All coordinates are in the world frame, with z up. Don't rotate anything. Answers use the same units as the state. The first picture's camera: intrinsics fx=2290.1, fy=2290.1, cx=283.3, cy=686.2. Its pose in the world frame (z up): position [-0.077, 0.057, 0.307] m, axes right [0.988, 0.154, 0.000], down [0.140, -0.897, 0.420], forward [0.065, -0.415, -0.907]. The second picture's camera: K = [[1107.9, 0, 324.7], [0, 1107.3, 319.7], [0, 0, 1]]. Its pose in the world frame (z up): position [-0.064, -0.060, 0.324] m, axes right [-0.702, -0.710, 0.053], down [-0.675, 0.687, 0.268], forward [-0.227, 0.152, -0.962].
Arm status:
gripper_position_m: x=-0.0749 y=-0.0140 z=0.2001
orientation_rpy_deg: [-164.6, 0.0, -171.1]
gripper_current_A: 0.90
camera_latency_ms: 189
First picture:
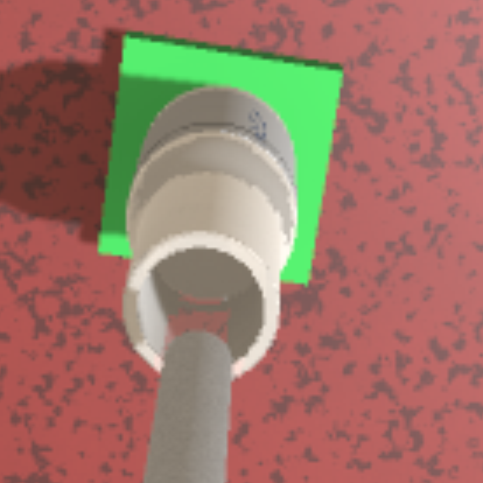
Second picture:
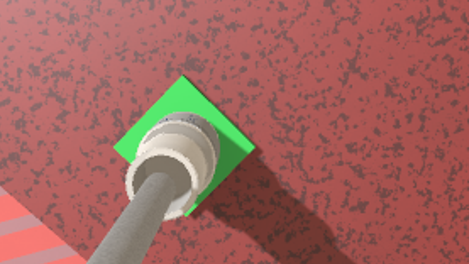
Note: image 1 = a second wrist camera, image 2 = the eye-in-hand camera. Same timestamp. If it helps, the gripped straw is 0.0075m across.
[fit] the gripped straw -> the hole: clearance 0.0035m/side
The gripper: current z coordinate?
0.2001 m

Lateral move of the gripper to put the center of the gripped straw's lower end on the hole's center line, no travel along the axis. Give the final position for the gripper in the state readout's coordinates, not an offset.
x=-0.0753 y=-0.0124 z=0.2001
